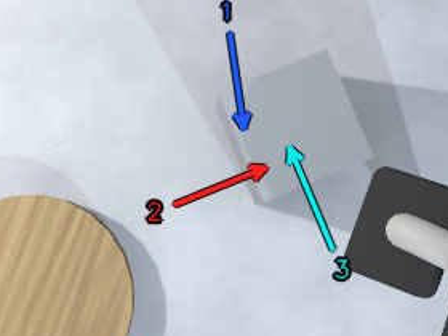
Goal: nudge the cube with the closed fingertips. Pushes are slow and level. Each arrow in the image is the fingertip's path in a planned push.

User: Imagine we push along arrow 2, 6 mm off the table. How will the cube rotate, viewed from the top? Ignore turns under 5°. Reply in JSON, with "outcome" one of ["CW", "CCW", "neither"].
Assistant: {"outcome": "CCW"}
